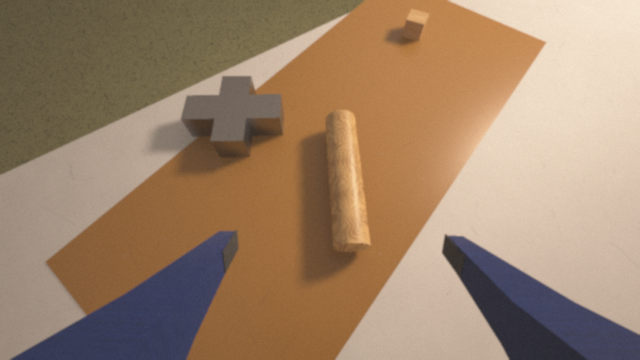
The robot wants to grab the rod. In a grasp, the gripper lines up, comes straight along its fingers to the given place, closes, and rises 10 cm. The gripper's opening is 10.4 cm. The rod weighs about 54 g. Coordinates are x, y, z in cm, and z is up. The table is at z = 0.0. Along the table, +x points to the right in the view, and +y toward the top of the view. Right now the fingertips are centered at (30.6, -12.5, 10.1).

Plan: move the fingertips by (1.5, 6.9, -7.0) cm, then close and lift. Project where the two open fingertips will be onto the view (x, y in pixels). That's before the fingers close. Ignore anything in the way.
(287, 180) and (411, 182)

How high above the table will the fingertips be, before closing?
3.1 cm

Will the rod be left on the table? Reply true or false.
true

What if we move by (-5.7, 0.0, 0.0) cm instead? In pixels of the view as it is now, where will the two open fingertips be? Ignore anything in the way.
(126, 239) and (331, 243)

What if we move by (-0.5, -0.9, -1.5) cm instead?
(233, 262) and (426, 266)

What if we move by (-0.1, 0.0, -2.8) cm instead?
(247, 251) and (422, 255)

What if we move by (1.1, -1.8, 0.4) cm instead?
(254, 274) and (478, 279)

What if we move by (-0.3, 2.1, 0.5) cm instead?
(234, 197) and (433, 201)

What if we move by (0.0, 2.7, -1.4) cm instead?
(249, 200) and (425, 204)

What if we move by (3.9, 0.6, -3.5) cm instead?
(316, 244) and (481, 248)

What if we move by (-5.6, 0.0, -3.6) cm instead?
(163, 254) and (330, 258)
